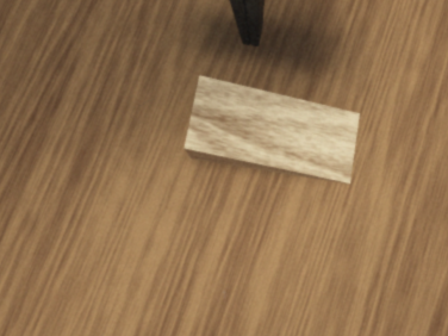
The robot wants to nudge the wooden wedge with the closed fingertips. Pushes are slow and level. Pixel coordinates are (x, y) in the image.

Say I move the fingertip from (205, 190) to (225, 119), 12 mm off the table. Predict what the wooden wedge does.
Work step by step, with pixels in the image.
In the image, it goes mostly up.
The center of mass is at (254, 129).
The push's line passes left of the center of mass.
Pushing up, left of the center of mass, turns it clockwise.
Answer: It slides, and turns clockwise by about 25° (seen from above).
